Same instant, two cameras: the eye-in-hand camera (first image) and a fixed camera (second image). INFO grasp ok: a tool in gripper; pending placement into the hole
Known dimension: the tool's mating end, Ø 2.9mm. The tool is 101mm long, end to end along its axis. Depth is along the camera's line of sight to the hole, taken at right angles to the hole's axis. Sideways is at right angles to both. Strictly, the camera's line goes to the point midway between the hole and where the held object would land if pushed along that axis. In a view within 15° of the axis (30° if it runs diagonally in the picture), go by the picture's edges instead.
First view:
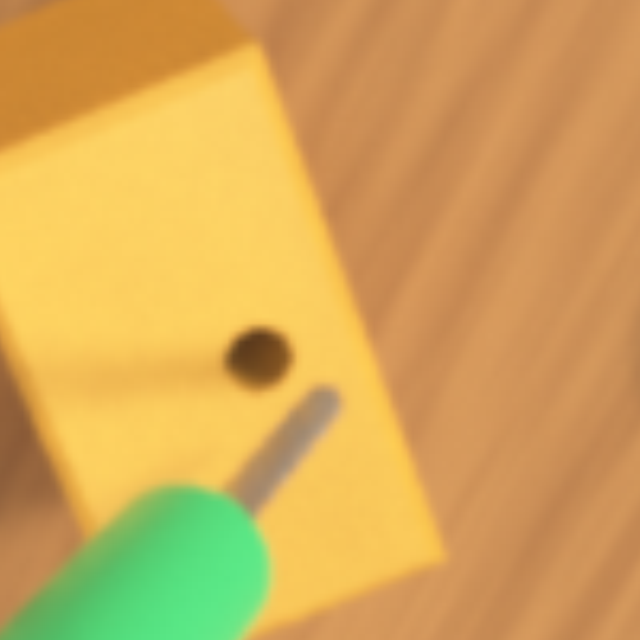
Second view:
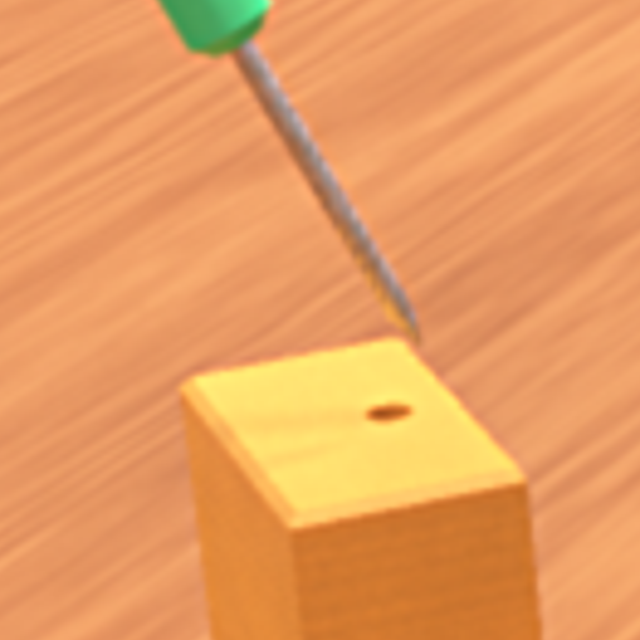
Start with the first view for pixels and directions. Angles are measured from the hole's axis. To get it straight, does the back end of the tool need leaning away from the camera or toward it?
Away from the camera
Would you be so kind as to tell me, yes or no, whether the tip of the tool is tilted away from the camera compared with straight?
Yes
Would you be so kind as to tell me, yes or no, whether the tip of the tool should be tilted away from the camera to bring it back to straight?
No
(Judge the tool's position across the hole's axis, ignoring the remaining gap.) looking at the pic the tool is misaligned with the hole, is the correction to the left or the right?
to the left
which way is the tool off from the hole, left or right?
right
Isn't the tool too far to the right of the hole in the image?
Yes
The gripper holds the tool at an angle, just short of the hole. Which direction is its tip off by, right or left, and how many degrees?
Right, 19.1 degrees
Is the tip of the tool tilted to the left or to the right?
The tip is tilted to the right.
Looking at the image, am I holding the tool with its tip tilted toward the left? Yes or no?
No
